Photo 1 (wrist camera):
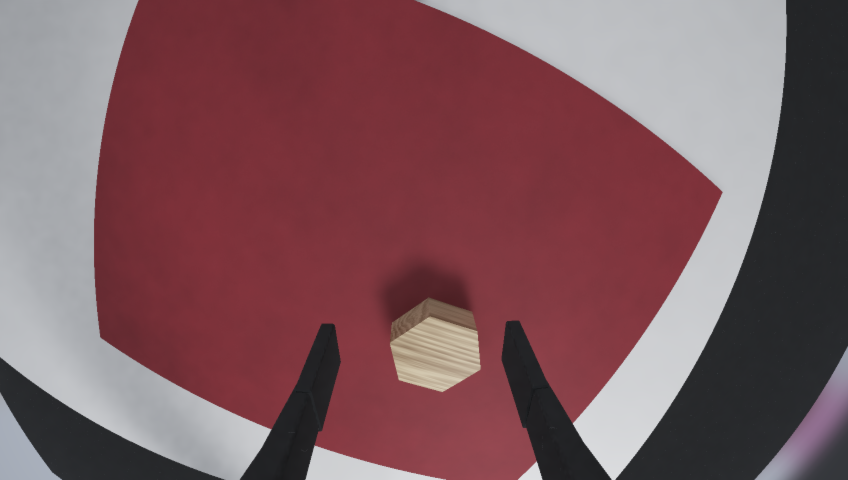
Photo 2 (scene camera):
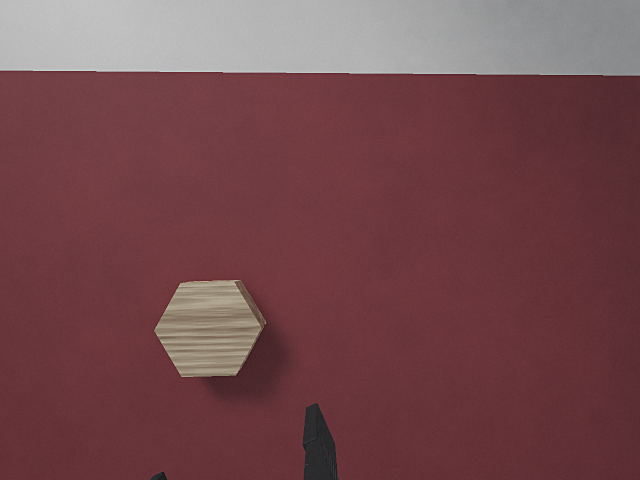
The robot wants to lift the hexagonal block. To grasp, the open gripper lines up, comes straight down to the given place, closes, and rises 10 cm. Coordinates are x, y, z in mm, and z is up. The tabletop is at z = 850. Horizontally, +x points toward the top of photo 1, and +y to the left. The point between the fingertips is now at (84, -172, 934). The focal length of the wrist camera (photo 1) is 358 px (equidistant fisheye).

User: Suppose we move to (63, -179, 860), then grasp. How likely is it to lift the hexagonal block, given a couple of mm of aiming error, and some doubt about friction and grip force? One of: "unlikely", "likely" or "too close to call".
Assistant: unlikely

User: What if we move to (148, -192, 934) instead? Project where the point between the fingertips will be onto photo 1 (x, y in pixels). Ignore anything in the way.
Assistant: (481, 182)

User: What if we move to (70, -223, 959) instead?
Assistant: (556, 404)

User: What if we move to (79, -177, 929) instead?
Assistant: (433, 347)

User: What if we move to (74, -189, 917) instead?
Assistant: (458, 339)

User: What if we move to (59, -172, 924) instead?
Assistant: (420, 375)

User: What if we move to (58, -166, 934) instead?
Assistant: (408, 391)

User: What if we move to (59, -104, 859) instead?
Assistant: (312, 303)

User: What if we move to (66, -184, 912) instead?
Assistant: (446, 347)
